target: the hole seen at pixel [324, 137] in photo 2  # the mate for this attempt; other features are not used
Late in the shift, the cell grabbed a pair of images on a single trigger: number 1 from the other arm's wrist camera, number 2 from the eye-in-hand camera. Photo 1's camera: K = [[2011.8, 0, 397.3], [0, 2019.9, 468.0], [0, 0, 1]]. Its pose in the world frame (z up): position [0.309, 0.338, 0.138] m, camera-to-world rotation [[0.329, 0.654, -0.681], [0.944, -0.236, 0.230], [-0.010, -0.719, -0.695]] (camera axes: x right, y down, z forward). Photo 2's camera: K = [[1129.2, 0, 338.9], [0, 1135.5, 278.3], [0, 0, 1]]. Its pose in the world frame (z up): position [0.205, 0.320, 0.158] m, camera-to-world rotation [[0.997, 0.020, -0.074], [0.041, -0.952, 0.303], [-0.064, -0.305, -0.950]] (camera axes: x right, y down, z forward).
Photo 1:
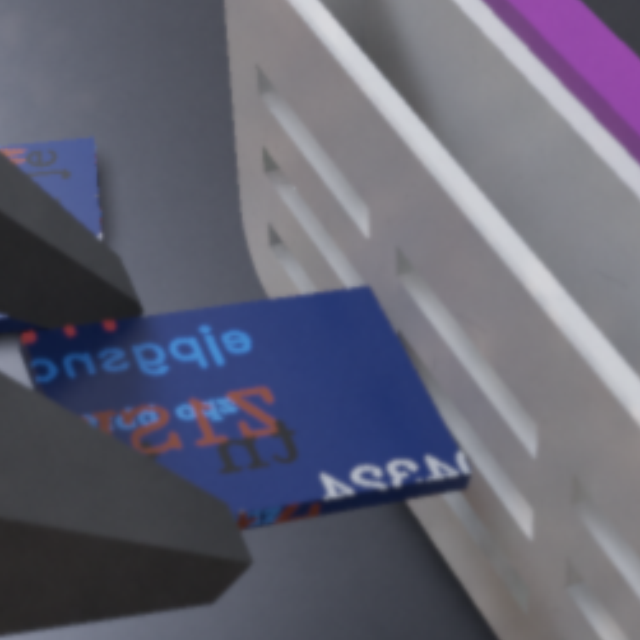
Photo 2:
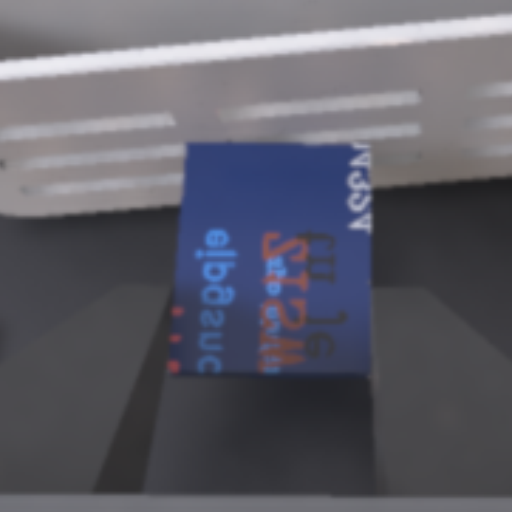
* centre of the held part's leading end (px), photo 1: (418, 382)
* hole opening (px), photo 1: (461, 429)
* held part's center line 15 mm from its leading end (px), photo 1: (254, 409)
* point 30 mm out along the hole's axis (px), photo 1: (128, 541)
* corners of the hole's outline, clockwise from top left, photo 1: (397, 327), (532, 510), (531, 540), (397, 356)
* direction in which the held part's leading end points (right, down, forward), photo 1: [0.92, -0.16, 0.36]
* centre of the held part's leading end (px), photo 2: (278, 146)
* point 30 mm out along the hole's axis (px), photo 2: (339, 358)
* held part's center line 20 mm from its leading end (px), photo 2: (273, 283)
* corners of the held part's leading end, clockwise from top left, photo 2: (185, 140), (369, 142), (369, 151), (187, 149)
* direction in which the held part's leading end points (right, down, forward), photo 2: [0.01, -0.90, 0.44]
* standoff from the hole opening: 1.1 mm
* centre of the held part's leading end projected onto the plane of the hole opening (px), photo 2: (277, 138)
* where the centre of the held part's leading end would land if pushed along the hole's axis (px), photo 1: (429, 379)
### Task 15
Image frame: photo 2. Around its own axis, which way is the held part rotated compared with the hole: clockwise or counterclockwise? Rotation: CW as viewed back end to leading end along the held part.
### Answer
clockwise
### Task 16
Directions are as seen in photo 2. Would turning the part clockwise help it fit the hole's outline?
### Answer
No.
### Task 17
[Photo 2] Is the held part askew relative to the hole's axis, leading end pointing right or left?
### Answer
right
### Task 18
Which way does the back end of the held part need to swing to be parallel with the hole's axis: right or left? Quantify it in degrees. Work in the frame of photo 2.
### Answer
4 degrees right
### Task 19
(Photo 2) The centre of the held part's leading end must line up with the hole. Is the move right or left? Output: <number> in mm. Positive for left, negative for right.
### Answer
-6.2
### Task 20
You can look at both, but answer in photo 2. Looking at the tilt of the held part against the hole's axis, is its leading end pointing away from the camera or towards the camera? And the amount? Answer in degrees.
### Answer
8 degrees away
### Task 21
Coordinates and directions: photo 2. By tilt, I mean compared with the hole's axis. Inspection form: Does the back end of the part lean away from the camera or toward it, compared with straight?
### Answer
The back end leans 8° toward the camera.
